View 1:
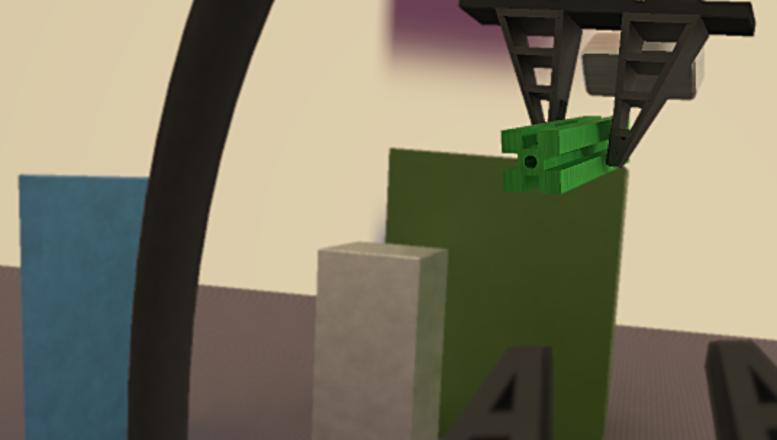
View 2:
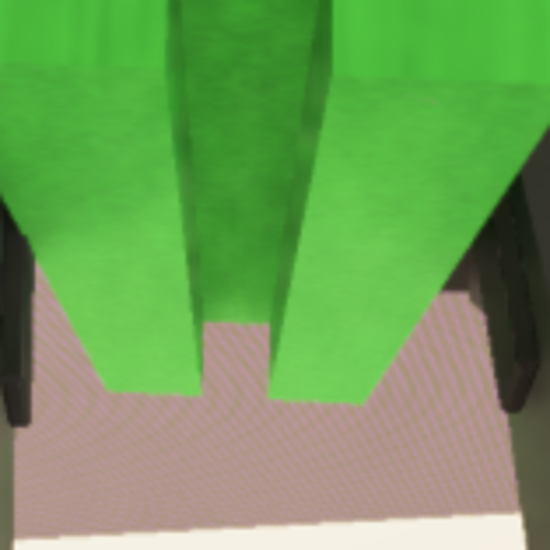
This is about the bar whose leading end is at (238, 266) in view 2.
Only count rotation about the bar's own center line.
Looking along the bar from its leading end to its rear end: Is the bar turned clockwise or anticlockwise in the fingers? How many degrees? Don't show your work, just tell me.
5° anticlockwise

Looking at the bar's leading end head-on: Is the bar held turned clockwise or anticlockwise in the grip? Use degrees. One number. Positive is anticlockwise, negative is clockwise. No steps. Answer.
5
